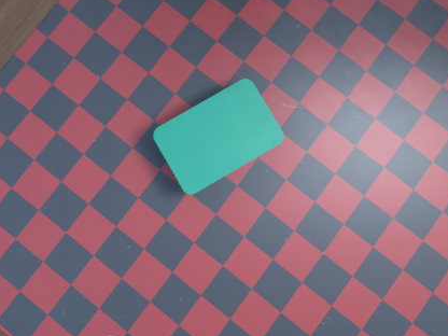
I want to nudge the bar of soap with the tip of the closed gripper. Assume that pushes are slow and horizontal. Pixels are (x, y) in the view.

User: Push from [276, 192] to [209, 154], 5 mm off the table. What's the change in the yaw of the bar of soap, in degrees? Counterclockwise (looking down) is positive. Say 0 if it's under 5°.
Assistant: -33
